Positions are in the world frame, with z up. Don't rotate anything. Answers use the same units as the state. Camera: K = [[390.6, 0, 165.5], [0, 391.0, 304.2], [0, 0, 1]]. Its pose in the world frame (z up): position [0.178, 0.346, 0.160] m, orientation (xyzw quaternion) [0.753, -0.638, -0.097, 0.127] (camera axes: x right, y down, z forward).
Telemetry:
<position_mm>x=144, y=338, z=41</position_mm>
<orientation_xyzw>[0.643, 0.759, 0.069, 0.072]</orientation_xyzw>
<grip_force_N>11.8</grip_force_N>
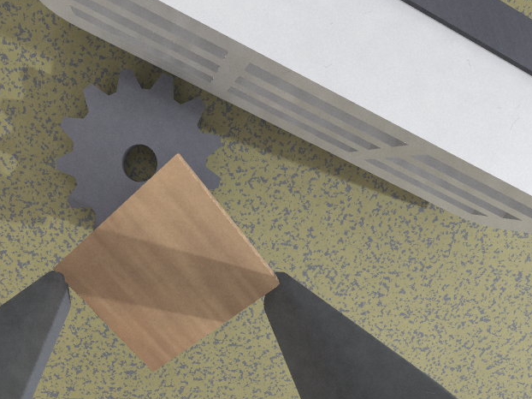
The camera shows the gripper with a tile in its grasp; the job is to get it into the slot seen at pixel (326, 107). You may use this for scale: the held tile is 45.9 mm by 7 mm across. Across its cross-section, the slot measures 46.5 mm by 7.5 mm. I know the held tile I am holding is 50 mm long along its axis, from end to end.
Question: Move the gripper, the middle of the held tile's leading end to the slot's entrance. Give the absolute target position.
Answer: x=176, y=320, z=40

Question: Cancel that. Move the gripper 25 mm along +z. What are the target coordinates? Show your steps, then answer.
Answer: Now at x=144, y=338, z=41
Move by x=0, y=0, z=25
x: 144 + 0 = 144
y: 338 + 0 = 338
z: 41 + 25 = 66
Final answer: x=144, y=338, z=66
